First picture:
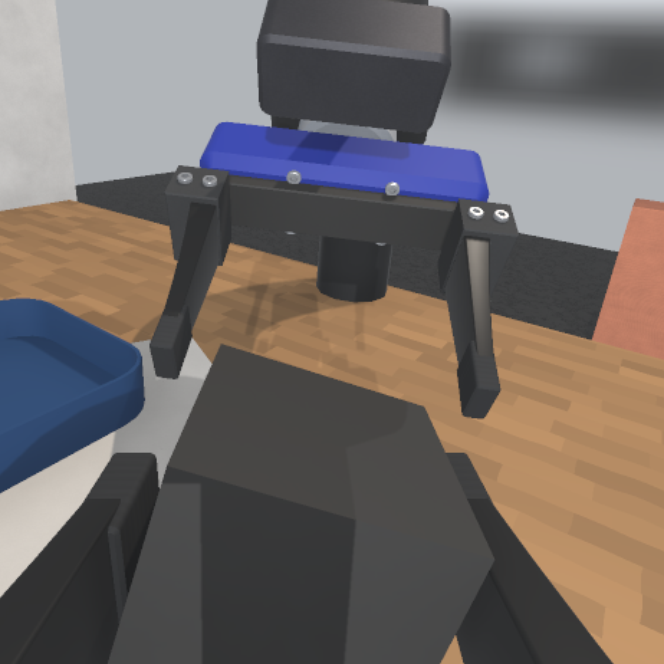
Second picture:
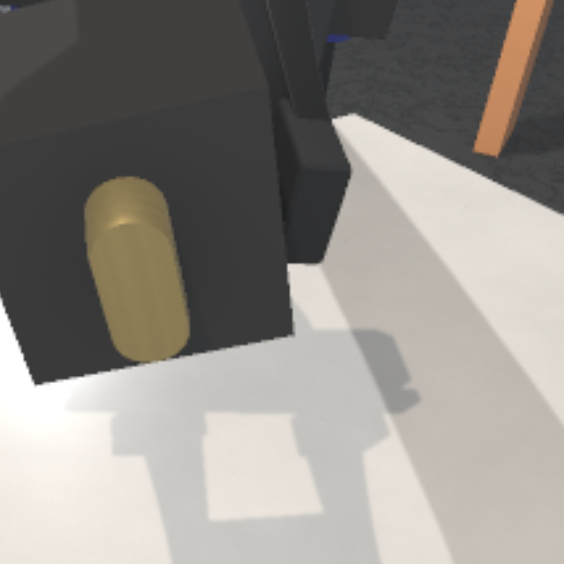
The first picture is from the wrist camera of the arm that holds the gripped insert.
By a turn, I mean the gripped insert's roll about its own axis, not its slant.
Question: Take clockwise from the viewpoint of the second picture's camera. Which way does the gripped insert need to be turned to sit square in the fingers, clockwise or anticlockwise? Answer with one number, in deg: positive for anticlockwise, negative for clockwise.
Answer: -18
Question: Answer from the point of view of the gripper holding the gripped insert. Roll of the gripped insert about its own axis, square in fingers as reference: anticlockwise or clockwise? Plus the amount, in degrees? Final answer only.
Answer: 18 deg clockwise
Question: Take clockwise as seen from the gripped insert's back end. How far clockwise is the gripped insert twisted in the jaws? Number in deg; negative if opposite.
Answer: 18
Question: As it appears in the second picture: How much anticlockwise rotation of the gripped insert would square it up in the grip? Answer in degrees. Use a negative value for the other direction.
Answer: -18
